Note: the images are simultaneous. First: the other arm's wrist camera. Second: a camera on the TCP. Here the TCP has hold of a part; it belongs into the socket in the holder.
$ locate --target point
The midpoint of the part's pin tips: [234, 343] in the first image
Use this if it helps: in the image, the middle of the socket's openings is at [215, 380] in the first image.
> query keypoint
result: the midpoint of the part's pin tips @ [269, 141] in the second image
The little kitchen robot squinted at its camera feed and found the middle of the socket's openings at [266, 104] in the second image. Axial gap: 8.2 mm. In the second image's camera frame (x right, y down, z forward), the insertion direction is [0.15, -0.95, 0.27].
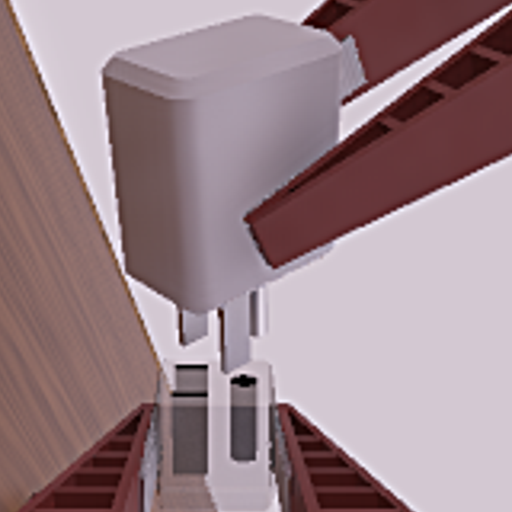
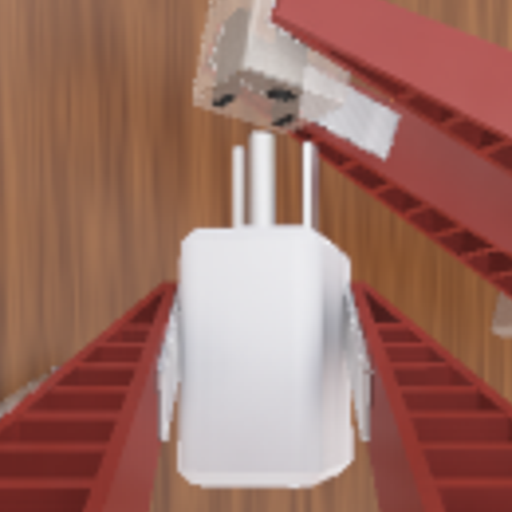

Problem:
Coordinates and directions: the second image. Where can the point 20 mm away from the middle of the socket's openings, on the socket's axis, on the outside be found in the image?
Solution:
[249, 208]

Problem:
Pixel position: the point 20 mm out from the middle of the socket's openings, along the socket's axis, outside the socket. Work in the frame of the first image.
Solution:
[215, 287]

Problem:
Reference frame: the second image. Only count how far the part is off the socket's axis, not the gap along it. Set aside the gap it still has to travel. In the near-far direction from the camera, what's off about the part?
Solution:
It's too near the camera.

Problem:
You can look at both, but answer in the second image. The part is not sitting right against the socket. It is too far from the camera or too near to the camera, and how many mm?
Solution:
Too near to the camera, by 3.4 mm.

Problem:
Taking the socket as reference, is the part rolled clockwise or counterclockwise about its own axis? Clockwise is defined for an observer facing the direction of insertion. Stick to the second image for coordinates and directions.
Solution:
Counterclockwise

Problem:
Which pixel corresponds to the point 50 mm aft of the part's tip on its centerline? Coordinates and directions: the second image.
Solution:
[270, 427]

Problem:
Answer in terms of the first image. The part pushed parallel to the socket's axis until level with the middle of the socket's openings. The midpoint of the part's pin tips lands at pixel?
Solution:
[234, 380]

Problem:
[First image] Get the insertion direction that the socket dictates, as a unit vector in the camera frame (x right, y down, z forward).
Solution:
[0.00, 0.91, 0.42]

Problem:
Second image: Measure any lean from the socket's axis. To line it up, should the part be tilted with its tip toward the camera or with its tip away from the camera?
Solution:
Tilt it 7° with its tip away from the camera.

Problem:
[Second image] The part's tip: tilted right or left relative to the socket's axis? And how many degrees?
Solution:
Left, 9°

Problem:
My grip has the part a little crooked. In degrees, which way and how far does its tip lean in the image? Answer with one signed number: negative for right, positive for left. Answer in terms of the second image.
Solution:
9°

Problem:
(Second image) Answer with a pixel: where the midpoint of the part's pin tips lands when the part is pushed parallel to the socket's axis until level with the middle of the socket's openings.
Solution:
[276, 98]

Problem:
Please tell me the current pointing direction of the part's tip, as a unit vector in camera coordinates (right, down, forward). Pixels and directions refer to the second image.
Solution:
[0.00, -0.99, 0.15]

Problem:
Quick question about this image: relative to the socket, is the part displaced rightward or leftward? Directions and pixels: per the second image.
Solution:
It's displaced rightward.

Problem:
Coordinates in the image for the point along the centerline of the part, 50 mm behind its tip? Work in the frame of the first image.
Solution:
[225, 95]

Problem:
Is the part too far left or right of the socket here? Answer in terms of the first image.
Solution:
right

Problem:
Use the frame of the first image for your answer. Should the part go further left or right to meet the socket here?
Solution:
left

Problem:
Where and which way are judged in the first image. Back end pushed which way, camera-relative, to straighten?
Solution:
Away from the camera.

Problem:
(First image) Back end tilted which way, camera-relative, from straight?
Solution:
Toward the camera.
